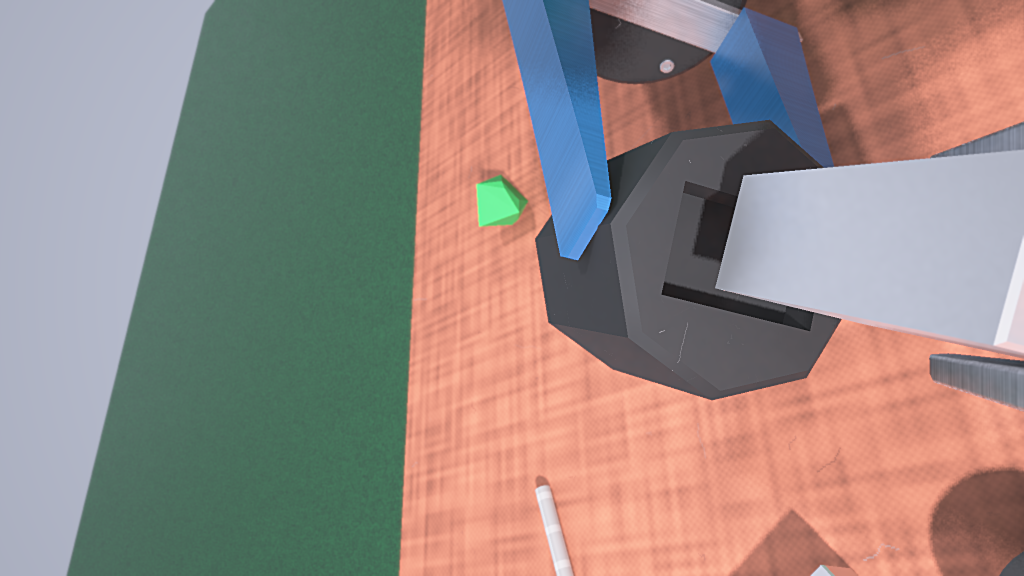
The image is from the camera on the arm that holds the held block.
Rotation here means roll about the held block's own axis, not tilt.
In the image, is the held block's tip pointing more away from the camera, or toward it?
away
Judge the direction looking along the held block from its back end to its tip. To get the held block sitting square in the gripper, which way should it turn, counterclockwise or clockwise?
counterclockwise
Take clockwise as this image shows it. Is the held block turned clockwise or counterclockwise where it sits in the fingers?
clockwise
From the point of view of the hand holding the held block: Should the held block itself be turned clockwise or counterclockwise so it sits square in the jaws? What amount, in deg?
counterclockwise, 14°
